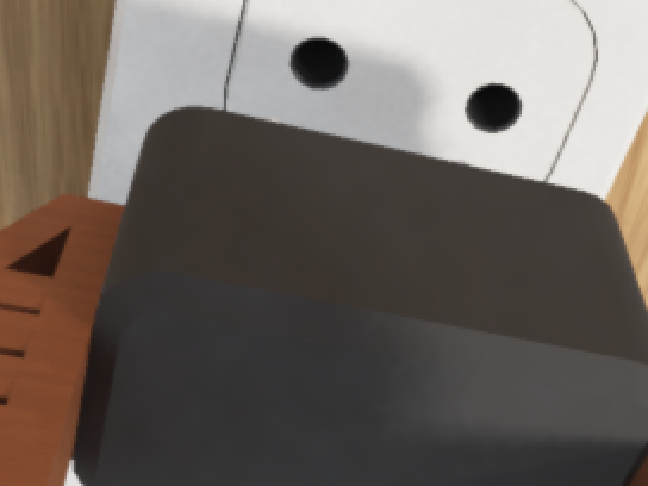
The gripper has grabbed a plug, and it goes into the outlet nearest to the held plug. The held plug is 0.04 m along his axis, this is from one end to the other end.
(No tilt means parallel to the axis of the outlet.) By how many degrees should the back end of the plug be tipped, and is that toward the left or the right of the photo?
2°, toward the left.

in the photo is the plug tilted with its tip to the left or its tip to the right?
left

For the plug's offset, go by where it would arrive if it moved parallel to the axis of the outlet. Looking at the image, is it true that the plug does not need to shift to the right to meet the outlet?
No

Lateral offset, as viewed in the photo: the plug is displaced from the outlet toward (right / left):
Left

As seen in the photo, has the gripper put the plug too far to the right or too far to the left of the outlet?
It has put it too far to the left.

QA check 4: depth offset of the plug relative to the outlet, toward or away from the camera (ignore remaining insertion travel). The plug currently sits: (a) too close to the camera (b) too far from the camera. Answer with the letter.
b
